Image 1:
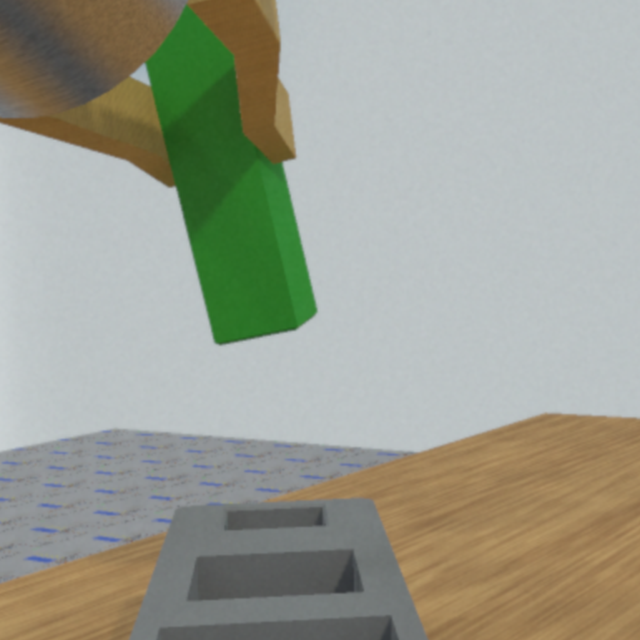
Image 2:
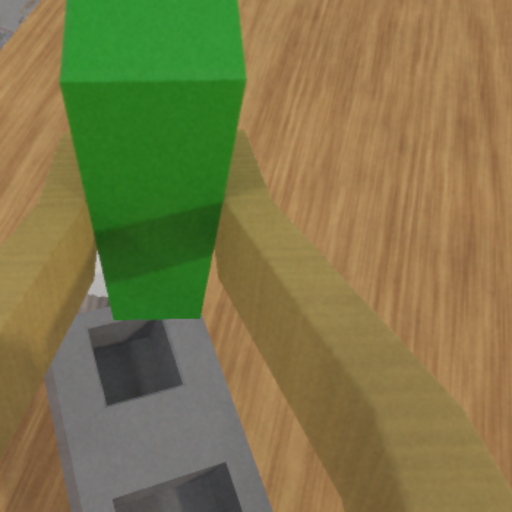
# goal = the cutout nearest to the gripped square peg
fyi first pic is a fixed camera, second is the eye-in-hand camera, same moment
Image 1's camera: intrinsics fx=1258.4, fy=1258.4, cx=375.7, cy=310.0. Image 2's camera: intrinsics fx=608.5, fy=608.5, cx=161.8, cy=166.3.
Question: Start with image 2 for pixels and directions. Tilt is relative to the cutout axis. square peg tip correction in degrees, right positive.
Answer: -7
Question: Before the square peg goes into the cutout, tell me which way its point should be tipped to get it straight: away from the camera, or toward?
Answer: Toward
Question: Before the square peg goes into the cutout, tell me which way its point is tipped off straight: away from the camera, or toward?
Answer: Away
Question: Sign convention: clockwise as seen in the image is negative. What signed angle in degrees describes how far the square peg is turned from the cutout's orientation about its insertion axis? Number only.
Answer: -16
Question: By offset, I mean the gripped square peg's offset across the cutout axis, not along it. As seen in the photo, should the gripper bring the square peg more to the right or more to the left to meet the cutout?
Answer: It should bring it more to the right.
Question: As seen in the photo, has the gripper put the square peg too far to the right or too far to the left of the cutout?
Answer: It has put it too far to the left.
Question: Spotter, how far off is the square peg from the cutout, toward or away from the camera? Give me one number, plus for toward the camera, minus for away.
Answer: -4 mm
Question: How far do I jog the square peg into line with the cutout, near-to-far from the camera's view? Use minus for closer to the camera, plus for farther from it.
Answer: -4 mm
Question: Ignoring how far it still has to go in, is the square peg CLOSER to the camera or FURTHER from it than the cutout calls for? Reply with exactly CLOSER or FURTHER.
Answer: FURTHER
